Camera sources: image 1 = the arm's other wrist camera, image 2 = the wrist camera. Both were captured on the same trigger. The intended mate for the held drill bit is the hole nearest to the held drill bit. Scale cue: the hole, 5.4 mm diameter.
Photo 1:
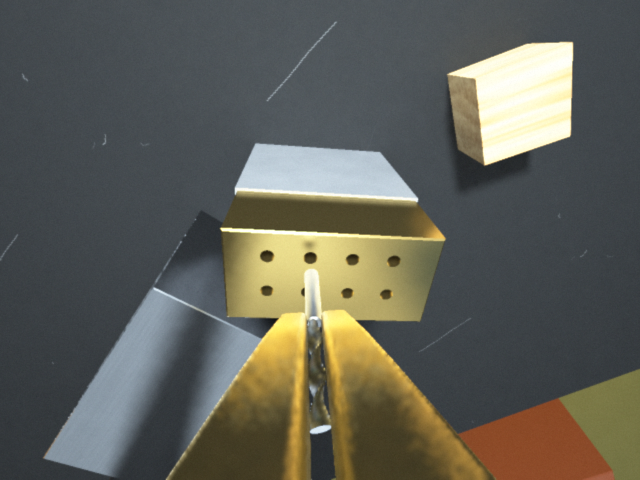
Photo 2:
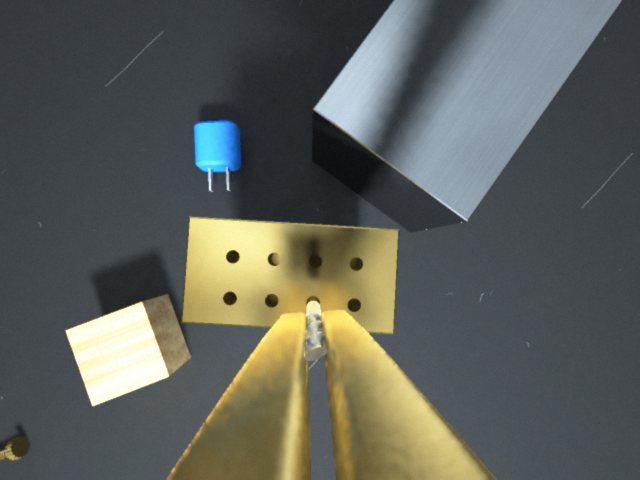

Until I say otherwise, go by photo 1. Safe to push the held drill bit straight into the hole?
Yes. It's lined up and straight, so push it straight in.
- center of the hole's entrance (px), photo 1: (310, 258)
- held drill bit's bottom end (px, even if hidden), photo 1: (311, 273)
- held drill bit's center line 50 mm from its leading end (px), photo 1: (319, 403)
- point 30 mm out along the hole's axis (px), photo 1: (313, 311)
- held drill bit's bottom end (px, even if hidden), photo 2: (313, 307)
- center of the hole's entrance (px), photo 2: (313, 302)
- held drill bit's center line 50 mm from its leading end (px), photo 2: (315, 345)
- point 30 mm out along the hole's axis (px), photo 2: (313, 317)
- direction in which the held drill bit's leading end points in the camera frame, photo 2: [-0.03, 0.04, 1.00]
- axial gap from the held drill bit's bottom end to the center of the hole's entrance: 10.3 mm
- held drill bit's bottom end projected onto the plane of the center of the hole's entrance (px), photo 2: (313, 302)
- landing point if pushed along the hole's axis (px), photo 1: (310, 258)
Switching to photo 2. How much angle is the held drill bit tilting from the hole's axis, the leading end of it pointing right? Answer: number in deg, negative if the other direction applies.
0
